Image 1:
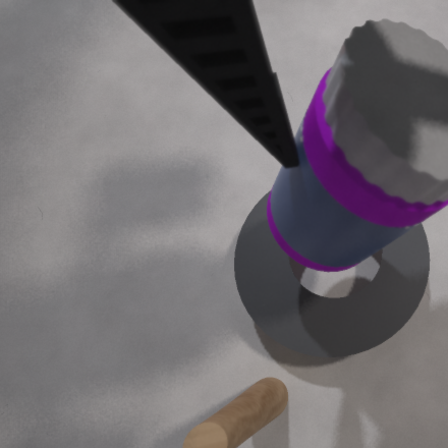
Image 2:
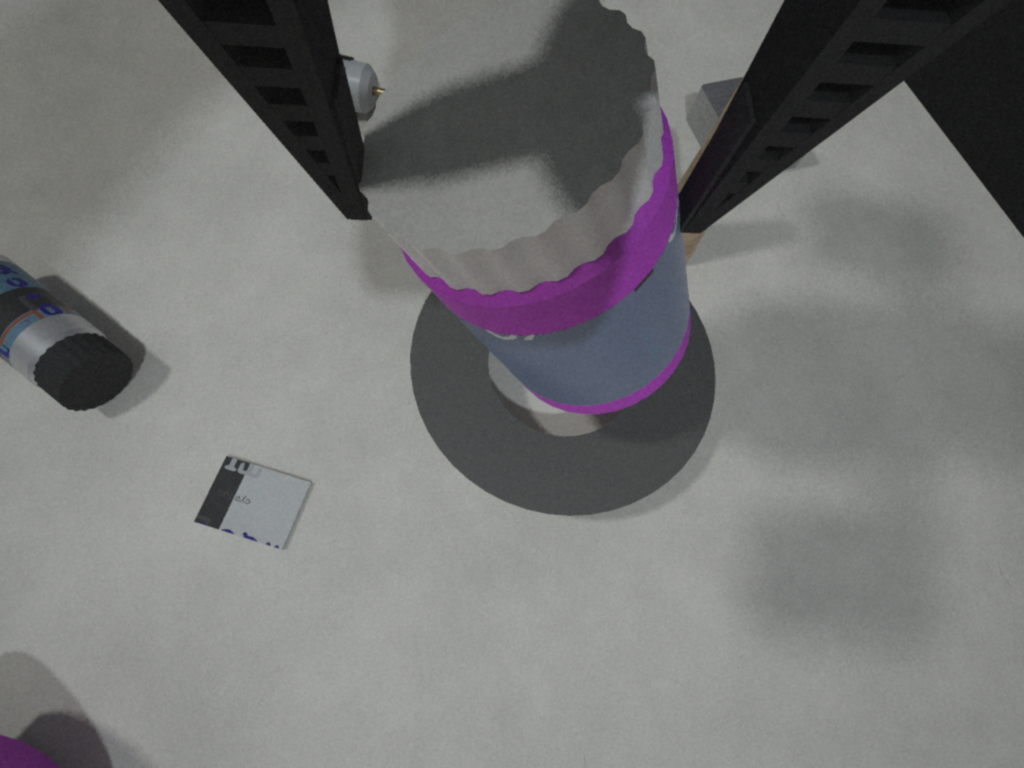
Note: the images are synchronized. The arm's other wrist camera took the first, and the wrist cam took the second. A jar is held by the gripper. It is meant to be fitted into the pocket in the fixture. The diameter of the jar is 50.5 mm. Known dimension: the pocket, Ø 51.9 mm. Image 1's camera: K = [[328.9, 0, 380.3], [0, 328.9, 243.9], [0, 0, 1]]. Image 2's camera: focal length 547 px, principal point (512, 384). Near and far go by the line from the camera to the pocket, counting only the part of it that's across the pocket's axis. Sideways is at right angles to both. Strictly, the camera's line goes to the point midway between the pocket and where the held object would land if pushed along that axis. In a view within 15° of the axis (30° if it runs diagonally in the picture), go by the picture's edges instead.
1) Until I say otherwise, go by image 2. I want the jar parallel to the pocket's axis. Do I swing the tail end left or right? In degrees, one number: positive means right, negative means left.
22
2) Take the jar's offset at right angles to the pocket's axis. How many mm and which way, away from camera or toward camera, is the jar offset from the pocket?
3.9 mm toward the camera.
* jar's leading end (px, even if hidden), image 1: (324, 218)
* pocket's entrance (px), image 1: (335, 251)
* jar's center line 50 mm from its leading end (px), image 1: (377, 157)
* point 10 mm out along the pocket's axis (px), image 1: (335, 246)
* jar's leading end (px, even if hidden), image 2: (595, 328)
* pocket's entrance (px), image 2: (562, 364)
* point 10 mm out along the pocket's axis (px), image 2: (567, 352)
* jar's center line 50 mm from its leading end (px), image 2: (545, 223)
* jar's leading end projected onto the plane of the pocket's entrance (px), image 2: (570, 378)
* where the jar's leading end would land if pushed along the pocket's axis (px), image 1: (329, 242)
